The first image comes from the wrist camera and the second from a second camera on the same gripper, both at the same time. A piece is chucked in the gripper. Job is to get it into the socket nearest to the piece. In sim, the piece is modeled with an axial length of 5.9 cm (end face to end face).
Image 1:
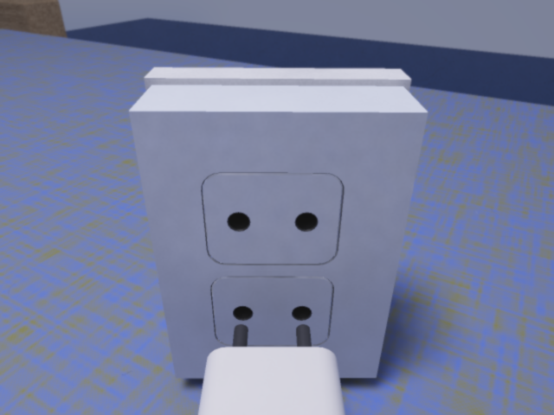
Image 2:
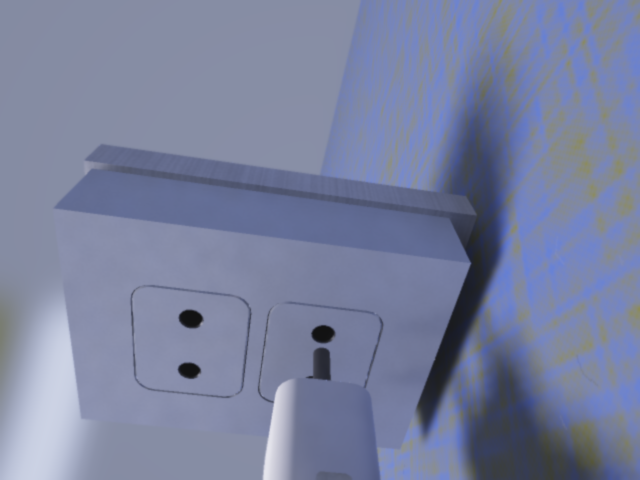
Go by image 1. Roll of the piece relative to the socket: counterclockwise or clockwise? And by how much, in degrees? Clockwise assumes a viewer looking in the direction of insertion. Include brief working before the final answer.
Across its leading end, its midline runs from [234, 328] to [309, 328]
Matched to the socket, that would run from [234, 328] to [309, 328]
So it's rolled about 0°
So: 0 degrees
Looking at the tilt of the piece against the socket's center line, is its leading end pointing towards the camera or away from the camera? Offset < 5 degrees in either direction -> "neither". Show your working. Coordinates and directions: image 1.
If it were straight, the piece would be seen about 47° from end-on
It's seen about 47° from end-on
Its rear end leans 47 - 47 = 0°
So: neither
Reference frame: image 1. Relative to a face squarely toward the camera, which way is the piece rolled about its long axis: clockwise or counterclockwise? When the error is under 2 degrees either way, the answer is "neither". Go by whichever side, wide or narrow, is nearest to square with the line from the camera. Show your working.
Across its leading end, its midline runs from [234, 328] to [309, 328]
Square to the camera, that would run from [234, 328] to [309, 328]
So it's rolled about 0°
So: neither
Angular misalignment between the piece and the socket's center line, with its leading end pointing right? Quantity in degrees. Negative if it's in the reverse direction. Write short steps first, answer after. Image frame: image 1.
Leading end at [272, 328]
20 mm back along its center line: [271, 384]
If it were straight, that would be at [271, 384]
The difference has a component of 0.0 px left
At about 3.72 px/mm, that's 0.0 / 3.72 = 0.0 mm
Its rear end leans asin(0.0 / 20) = 0° that way
So: 0
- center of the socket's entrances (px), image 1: [272, 313]
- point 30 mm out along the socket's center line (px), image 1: [272, 396]
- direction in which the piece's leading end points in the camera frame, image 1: [-0.01, -0.51, 0.86]
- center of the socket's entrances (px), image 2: [317, 359]
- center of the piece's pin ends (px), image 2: [316, 378]
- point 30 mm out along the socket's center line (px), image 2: [318, 455]
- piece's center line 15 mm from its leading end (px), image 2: [315, 425]
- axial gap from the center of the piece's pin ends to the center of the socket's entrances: 6.8 mm
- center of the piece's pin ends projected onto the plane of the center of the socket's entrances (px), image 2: [316, 359]
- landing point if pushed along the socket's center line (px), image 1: [272, 312]
